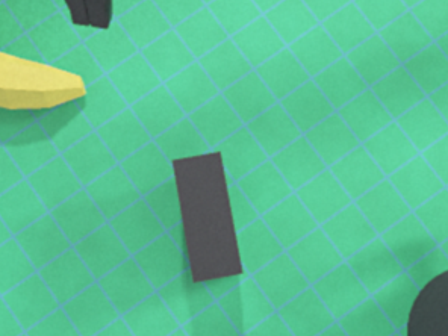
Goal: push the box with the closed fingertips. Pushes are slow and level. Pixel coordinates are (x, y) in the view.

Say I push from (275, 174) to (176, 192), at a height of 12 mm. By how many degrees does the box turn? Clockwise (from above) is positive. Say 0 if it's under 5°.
-46
